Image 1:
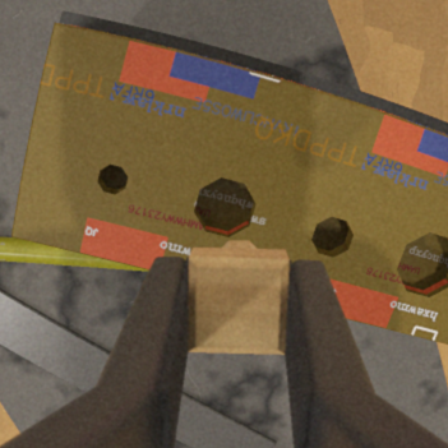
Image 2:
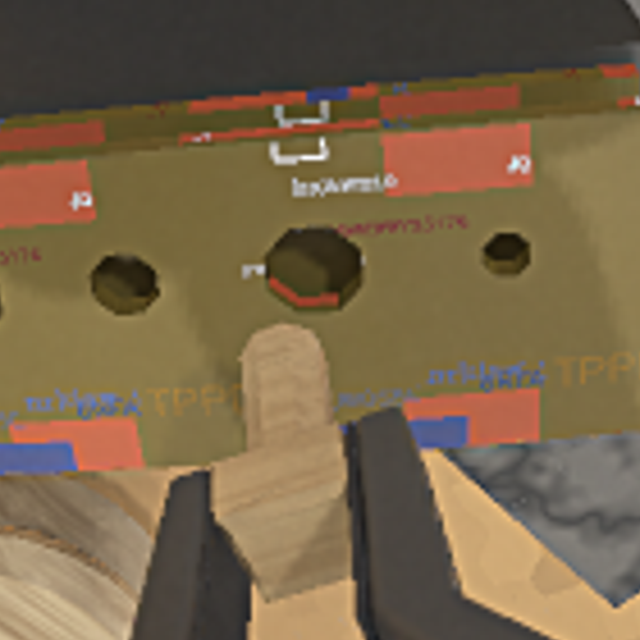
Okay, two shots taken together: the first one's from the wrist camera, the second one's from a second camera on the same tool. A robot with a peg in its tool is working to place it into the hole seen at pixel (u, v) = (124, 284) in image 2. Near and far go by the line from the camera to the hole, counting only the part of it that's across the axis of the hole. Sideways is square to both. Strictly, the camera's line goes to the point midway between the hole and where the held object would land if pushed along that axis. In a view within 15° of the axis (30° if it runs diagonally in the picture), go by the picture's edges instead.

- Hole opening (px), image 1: [332, 237]
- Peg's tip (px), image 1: [238, 264]
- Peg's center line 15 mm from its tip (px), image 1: [238, 284]
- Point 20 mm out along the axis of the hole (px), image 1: [354, 270]
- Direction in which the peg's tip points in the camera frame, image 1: [0.01, -0.26, 0.96]
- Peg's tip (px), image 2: [282, 356]
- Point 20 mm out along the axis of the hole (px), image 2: [98, 370]
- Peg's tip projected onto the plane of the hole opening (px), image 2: [291, 251]
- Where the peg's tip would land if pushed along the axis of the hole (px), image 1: [232, 224]

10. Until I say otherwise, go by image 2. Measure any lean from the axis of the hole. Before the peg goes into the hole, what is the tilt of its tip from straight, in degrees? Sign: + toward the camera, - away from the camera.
+6°

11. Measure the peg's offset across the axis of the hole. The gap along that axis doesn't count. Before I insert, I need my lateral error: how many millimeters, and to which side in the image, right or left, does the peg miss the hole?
19 mm, right

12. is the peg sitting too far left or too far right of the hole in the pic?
too far right

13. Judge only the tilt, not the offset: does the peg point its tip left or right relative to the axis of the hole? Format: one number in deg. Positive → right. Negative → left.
-8

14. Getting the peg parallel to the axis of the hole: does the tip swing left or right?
Right

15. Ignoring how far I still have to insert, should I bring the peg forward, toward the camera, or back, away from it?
I should bring it back.

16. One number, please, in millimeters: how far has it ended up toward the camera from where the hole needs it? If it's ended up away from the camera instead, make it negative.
+9 mm
